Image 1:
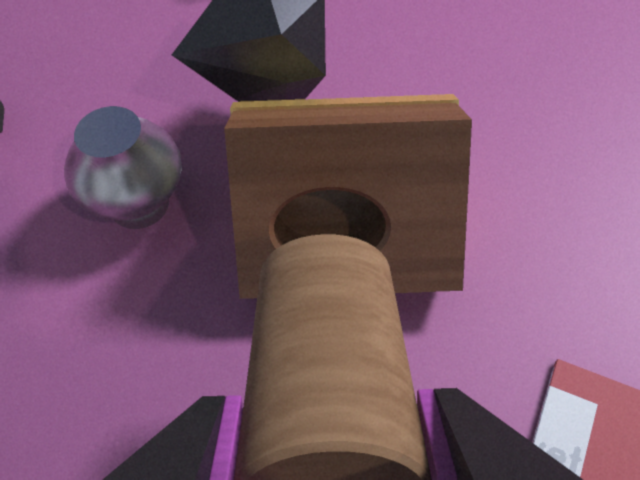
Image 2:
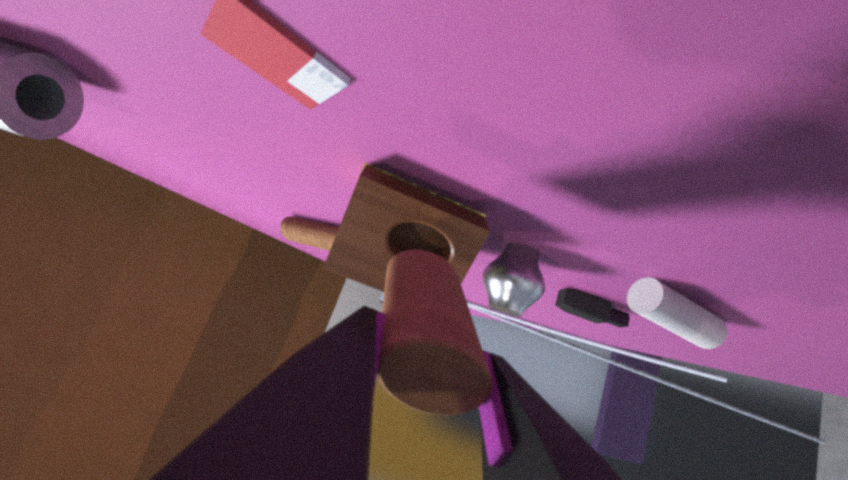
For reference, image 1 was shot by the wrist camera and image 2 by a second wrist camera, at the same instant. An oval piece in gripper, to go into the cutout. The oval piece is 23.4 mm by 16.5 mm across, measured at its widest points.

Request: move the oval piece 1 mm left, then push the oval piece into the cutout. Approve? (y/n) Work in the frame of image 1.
No. That move goes the wrong way. Tilt the oval piece's back end 5° toward the camera, pivoting on its tip. Shift the oval piece 1 mm right. Then guide it straight in.
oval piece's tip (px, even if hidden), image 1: (325, 272)
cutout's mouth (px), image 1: (330, 229)
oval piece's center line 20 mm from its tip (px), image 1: (327, 338)
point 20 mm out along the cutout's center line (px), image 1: (332, 270)
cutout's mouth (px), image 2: (419, 247)
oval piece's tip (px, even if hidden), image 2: (423, 275)
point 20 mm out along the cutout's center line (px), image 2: (419, 272)
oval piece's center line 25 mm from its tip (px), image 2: (427, 314)
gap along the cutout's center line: 21 mm
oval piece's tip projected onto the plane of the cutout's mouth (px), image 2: (423, 248)
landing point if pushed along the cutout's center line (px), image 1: (323, 229)
